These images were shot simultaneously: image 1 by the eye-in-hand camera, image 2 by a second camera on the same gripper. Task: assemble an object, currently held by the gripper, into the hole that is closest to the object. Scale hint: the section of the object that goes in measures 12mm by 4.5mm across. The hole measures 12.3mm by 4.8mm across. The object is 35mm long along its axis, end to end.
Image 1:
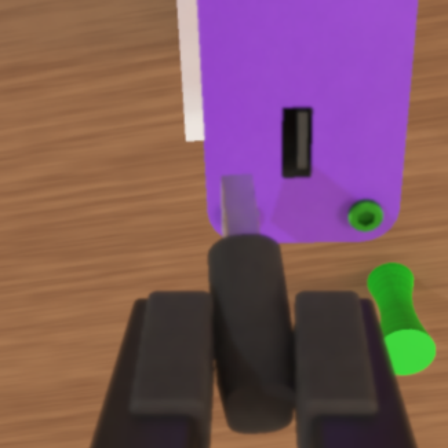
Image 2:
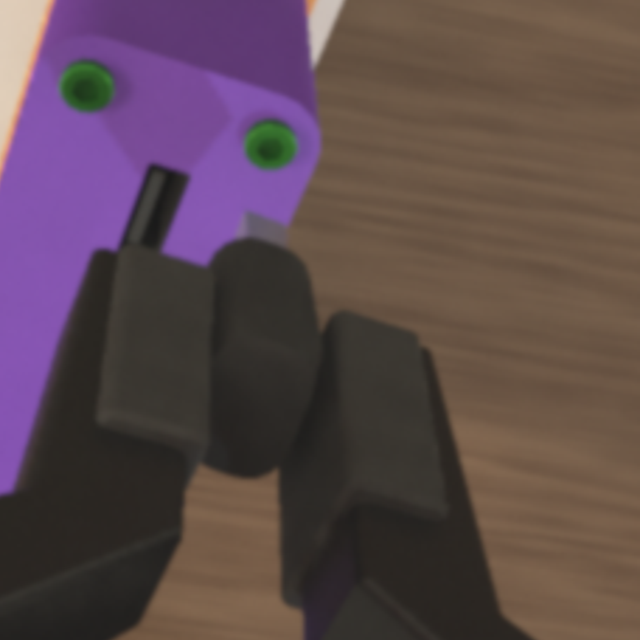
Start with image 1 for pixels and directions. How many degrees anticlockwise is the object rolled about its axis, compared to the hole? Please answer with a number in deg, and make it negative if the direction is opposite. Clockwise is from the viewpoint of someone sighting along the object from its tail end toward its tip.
-1

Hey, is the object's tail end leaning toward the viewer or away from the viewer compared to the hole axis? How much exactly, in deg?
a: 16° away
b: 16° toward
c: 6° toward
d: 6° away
a

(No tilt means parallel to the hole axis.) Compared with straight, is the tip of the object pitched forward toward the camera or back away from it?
The tip is pitched forward toward the camera.

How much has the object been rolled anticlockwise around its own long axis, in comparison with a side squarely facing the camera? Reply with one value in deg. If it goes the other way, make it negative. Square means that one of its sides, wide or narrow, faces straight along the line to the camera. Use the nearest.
-4

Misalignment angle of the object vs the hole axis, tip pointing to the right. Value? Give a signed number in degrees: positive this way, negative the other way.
-5

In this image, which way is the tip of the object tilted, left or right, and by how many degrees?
Left, 5 degrees

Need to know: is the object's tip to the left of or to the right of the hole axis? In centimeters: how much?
0.93 cm left

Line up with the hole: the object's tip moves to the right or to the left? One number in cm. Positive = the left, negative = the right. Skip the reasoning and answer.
-0.93

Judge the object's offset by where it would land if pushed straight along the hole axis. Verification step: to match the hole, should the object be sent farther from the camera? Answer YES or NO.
NO
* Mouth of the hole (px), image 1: (297, 143)
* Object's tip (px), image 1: (236, 202)
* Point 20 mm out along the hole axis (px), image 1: (302, 210)
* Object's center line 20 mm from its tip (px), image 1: (249, 311)
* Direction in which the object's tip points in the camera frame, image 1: [-0.10, -0.77, 0.64]
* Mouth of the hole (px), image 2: (153, 213)
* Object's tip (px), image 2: (244, 269)
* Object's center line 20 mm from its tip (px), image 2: (247, 339)
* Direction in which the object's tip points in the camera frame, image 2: [-0.01, -0.29, 0.96]
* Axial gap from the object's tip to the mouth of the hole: 1.12 cm
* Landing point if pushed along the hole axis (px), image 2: (244, 210)
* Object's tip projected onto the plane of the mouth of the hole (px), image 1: (237, 166)
